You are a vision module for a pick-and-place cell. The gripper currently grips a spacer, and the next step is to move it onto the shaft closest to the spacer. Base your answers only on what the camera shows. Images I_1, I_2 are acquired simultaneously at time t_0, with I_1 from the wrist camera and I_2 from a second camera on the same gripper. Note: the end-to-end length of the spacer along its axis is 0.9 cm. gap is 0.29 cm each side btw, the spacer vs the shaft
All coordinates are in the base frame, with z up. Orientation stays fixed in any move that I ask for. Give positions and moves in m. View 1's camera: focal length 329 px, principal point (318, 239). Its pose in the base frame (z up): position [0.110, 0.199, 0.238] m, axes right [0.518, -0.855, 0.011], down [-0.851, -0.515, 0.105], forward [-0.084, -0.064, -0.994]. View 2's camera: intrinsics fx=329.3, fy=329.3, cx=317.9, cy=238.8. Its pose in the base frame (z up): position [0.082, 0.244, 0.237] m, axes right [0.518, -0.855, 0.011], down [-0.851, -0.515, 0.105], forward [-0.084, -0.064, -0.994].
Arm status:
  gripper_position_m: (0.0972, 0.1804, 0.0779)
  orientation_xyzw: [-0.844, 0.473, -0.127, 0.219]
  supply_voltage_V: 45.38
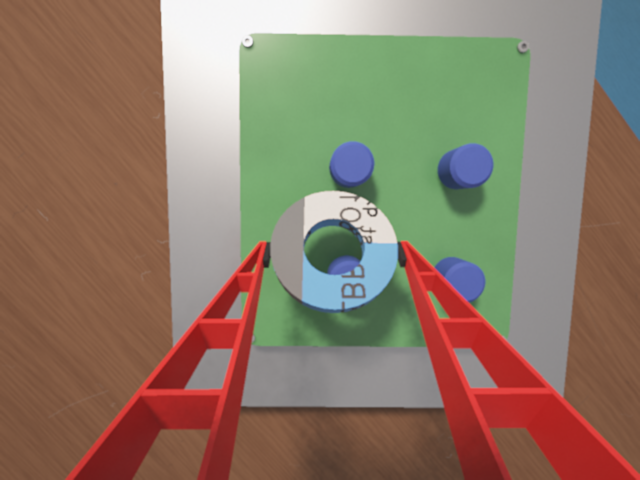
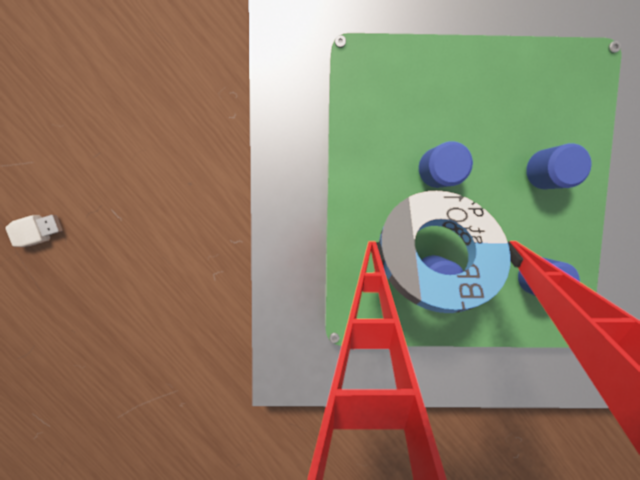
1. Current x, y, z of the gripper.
(0.0972, 0.1804, 0.0779)

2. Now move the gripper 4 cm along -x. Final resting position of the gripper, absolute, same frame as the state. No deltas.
(0.0572, 0.1804, 0.0779)

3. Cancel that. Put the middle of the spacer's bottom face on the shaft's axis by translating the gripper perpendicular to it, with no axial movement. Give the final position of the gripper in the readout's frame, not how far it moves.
(0.0863, 0.1618, 0.0779)
